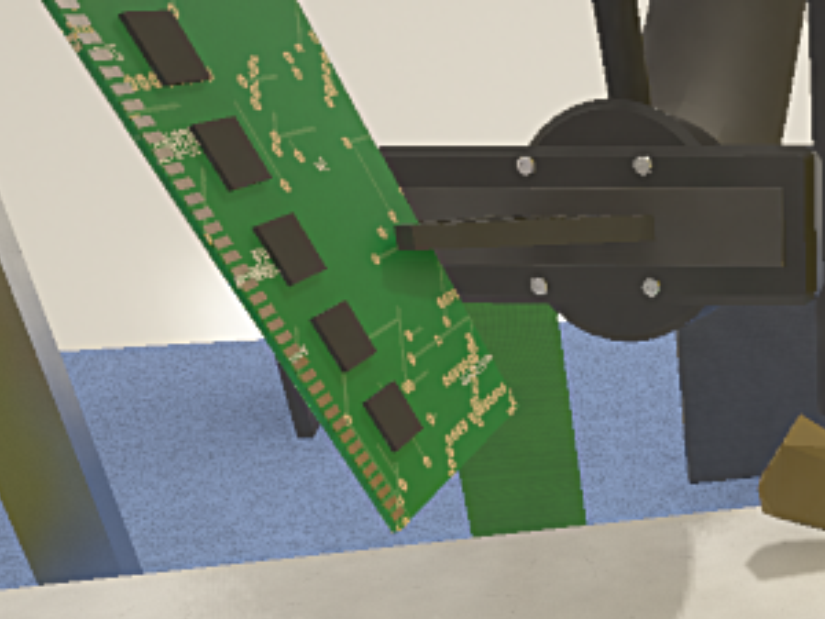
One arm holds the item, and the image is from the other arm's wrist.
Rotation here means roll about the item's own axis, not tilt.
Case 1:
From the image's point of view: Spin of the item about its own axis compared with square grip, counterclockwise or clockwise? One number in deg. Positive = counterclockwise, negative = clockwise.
19

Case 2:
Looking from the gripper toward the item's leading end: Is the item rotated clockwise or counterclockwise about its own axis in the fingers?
Clockwise

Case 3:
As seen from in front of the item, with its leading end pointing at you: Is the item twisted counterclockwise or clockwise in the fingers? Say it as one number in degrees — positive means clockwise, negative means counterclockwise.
-19
